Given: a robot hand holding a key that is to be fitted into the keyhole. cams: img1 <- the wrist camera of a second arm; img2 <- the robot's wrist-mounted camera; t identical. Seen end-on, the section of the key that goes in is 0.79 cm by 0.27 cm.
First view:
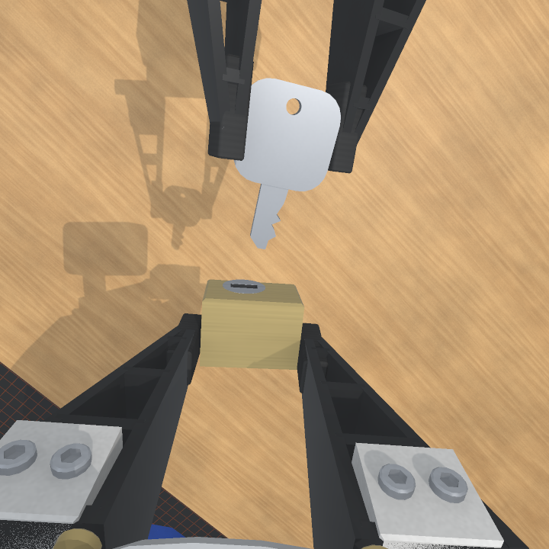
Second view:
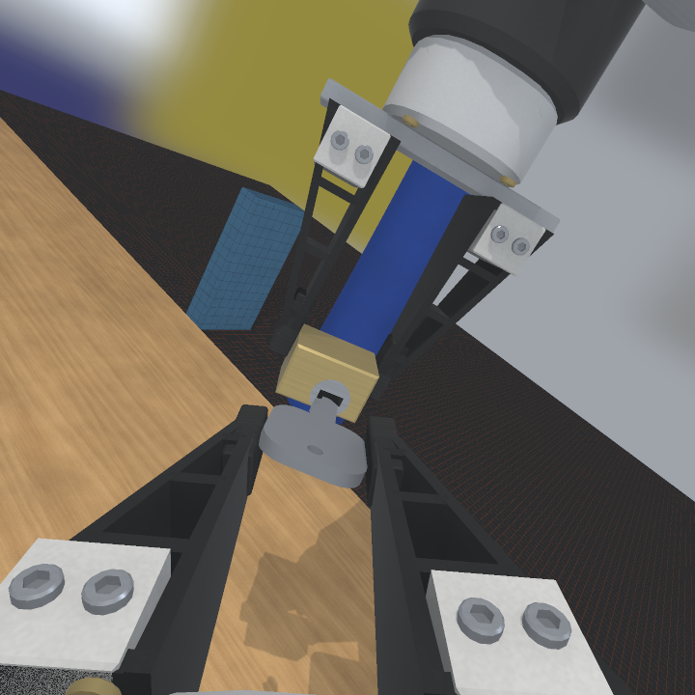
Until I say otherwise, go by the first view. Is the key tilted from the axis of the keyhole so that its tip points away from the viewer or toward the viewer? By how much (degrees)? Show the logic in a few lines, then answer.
If it were straight, the key would be seen about 77° from end-on
It's seen about 70° from end-on
Its back end leans 77 - 70 = 7° toward the viewer, so its tip points away from the viewer
So: Away, 7°

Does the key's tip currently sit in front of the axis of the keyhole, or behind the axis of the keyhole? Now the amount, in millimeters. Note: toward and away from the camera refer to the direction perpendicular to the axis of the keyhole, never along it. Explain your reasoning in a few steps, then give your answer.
The first view: tip at (261, 247), keyhole at (244, 286)
The second view: tip at (324, 401), keyhole at (330, 398)
Let g be the gap along the axis, d the offset away from the first view's camera, and s the offset to the right in the first view
s ≈ 4.4 mm
In the first view it looks 12.1 mm out along the axis: 0.95 g + 0.32 d - 0.01 s = 12.1
In the second view it looks 1.1 mm out along the axis: 0.47 g + 0.79 d - 0.4 s = 1.1
Solving: g = 14.5 mm, d = -5.0 mm
So: In front, 5.0 mm

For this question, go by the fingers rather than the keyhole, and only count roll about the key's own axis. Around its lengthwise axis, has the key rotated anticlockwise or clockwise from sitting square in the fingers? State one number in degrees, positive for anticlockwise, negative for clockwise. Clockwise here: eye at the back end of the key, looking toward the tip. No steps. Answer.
-17

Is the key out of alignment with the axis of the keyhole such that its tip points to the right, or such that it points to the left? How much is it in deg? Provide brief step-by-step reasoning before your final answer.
Tip at (261, 247)
30 mm back along its center line: (284, 145)
If it were straight, that would be at (269, 142)
The difference has a component of 14.1 px to the right
At about 3.63 px/mm, that's 14.1 / 3.63 = 3.9 mm
Its back end leans asin(3.9 / 30) = 7° that way, so its tip points to the left
So: Left, 7°
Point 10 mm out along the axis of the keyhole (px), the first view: (246, 256)
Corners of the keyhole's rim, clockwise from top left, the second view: (320, 389), (343, 398), (339, 406), (316, 397)
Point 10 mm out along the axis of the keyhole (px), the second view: (330, 412)
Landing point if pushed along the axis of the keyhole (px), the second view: (325, 381)
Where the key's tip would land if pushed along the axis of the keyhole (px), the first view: (257, 292)

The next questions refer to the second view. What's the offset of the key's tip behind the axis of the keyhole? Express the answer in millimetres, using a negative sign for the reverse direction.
-6.4

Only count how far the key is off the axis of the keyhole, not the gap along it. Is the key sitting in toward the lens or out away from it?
in
